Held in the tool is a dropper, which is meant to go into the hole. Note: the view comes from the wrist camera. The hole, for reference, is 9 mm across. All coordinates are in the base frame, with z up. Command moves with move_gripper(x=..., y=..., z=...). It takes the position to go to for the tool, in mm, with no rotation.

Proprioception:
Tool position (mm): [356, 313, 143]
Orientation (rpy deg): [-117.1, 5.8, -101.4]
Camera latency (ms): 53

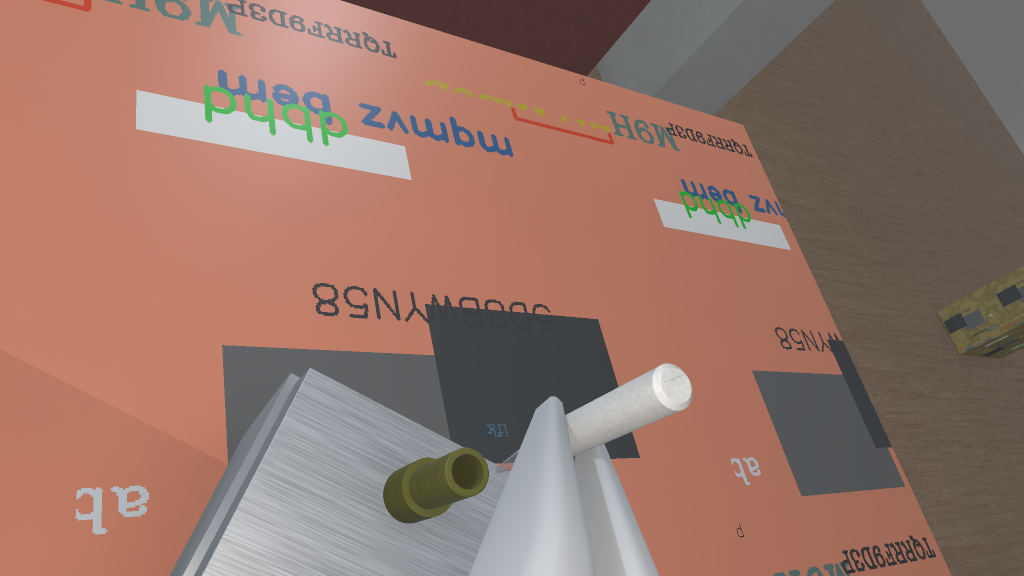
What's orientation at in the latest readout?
[-117.1, 5.8, -101.4]
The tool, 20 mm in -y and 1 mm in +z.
move_gripper(x=356, y=293, z=144)
